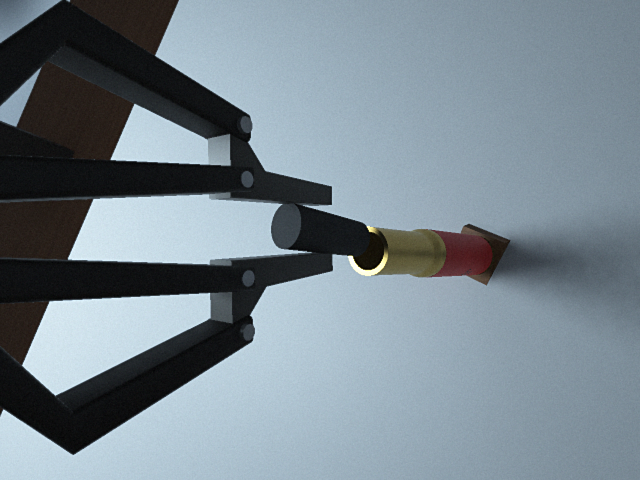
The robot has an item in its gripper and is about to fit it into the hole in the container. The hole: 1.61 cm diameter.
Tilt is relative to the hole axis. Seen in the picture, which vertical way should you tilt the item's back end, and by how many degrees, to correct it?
Down, 4.6°
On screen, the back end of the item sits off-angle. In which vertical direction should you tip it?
Down
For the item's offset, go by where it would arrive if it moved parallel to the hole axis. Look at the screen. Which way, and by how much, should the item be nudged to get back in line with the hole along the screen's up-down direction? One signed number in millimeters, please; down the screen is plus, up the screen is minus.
+5 mm
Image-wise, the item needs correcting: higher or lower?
Lower
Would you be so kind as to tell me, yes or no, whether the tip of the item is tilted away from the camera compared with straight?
No
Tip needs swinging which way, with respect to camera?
Away from the camera.
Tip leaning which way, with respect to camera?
Toward the camera.
